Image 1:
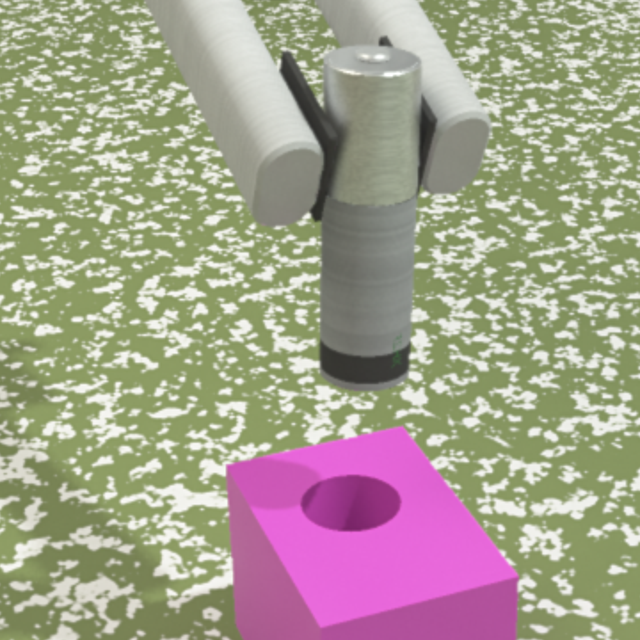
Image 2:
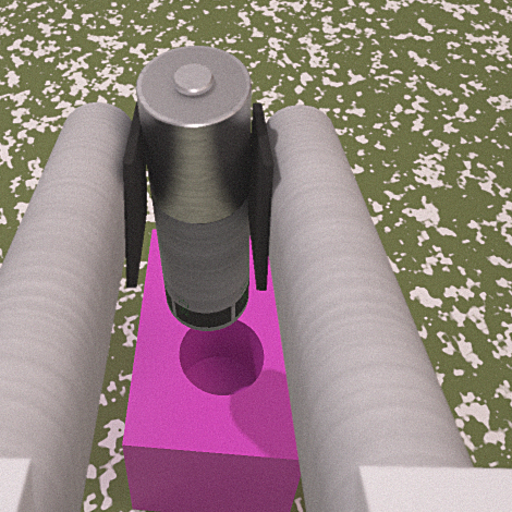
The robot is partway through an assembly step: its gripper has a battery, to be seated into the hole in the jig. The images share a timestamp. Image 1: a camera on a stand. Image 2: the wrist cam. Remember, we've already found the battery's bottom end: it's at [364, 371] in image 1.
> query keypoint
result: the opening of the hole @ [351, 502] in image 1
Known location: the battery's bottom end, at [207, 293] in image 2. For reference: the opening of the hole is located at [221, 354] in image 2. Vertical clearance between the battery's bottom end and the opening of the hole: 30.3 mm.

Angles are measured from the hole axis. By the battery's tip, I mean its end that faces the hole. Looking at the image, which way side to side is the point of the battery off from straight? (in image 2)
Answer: Right
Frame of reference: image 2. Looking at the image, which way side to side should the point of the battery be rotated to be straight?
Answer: Left
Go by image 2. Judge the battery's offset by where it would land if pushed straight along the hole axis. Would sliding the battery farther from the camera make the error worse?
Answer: No
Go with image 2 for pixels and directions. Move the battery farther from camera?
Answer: Yes
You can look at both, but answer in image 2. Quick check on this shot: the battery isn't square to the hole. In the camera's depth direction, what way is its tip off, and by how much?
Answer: Away from the camera, 2°
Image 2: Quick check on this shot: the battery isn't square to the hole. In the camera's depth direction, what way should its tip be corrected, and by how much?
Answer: Toward the camera, 2°
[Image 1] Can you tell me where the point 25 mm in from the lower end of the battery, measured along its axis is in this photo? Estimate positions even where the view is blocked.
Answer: [367, 258]
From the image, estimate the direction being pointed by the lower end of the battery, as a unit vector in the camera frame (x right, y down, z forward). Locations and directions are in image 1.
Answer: [-0.05, 0.87, 0.48]
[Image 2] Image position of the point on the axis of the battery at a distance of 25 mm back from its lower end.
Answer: [203, 228]
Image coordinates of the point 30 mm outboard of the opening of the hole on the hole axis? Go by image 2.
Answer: [225, 289]
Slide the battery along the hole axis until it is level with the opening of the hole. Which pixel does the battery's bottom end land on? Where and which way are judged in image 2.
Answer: [205, 358]
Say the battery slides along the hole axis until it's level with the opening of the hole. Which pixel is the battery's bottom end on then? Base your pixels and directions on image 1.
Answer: [366, 494]
